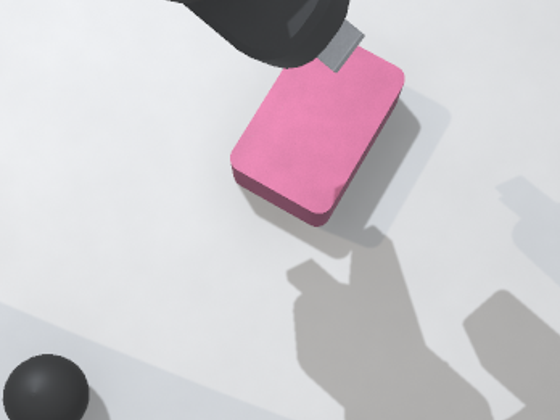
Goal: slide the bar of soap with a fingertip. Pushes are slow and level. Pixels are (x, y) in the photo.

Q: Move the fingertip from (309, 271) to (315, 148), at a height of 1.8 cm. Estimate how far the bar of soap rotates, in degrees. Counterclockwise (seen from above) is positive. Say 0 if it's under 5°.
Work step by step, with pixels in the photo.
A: In the photo, it goes mostly up.
The center of mass is at (317, 127).
The push's line passes through the center of mass.
Pushing up, through the center of mass, slides it with almost no turn.
Answer: 0
